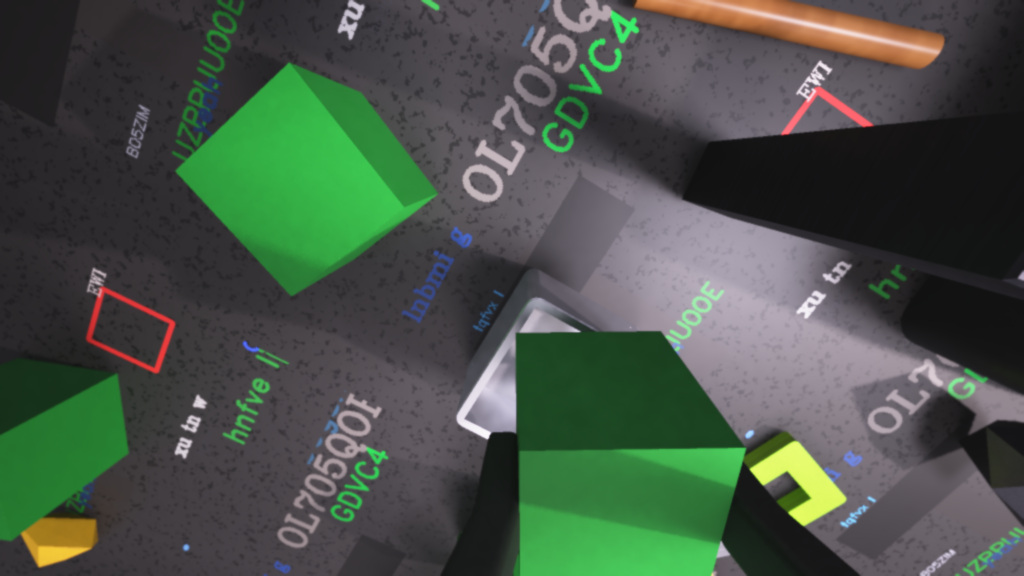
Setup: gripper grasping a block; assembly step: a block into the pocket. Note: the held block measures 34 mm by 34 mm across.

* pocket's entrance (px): [559, 398]
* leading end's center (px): [583, 392]
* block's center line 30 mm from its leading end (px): [612, 493]
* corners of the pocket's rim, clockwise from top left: [535, 306], [660, 376], [580, 478], [463, 419]
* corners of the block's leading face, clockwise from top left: [515, 332], [660, 330], [644, 444], [516, 446]
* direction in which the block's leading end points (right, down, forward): [-0.01, -0.38, 0.92]
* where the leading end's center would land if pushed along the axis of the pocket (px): [580, 380]
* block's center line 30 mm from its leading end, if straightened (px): [608, 482]

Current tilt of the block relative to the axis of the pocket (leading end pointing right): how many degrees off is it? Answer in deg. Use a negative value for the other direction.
-0.7

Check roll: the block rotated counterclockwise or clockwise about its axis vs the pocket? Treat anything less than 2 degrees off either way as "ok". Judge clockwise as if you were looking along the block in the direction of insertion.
counterclockwise

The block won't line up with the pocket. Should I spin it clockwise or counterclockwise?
Spin it 30.7° clockwise.

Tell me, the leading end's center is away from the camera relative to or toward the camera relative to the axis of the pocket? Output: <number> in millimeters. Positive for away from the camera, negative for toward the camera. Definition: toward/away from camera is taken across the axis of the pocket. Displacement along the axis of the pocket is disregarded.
-4

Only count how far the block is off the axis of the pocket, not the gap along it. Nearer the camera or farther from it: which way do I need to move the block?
Farther from it.

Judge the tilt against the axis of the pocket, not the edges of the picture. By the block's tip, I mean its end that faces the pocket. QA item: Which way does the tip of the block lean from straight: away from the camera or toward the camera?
The tip leans 5.2° toward the camera.
